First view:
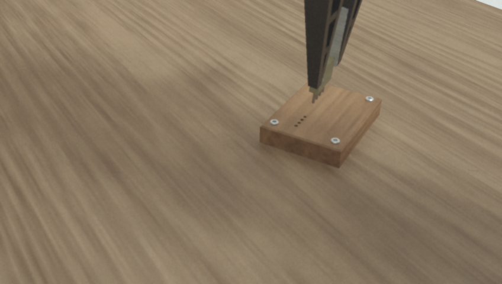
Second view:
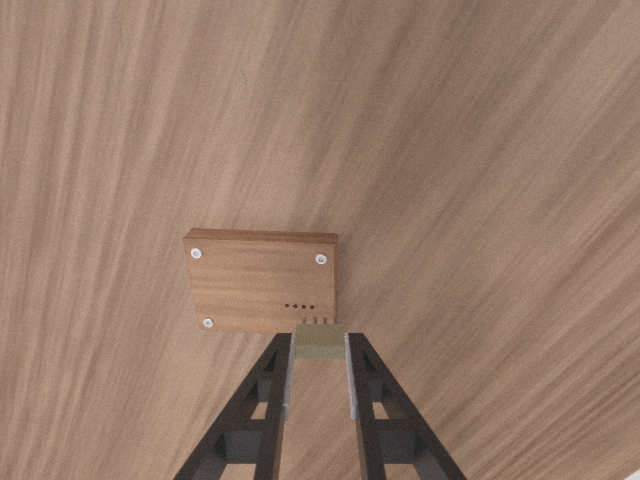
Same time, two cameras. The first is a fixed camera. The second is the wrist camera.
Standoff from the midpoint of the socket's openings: 23.5 mm
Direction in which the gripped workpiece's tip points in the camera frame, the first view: [-0.06, 0.73, 0.68]
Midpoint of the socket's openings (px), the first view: (300,121)
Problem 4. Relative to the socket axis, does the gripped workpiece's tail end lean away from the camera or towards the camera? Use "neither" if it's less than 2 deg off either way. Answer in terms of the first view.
Towards
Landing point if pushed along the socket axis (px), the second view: (326,281)
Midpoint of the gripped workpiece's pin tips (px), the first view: (317,97)
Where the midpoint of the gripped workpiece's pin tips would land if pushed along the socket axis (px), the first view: (314,138)
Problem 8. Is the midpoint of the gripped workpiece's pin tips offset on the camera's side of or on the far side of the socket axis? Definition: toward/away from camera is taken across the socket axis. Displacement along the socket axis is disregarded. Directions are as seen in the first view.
Camera's side
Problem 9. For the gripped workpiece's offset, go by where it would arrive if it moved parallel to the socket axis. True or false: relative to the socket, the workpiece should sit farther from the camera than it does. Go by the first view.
True
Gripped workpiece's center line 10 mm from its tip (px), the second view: (319,334)
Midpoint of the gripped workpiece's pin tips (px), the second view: (319,318)
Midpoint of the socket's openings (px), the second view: (299,306)
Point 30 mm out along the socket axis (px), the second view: (285,358)
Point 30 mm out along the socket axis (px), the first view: (304,69)
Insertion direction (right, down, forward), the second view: [0.11, -0.44, 0.89]
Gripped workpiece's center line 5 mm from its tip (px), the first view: (319,88)
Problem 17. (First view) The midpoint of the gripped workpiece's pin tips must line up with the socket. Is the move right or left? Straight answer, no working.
Left
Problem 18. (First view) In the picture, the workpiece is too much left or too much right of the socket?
Too much right
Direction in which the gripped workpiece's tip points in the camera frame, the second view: [0.00, -0.33, 0.94]
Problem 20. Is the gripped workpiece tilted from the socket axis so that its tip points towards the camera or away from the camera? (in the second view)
Away
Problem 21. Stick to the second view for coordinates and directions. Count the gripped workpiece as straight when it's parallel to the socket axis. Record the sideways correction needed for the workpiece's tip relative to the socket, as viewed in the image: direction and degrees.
Right, 5.0°
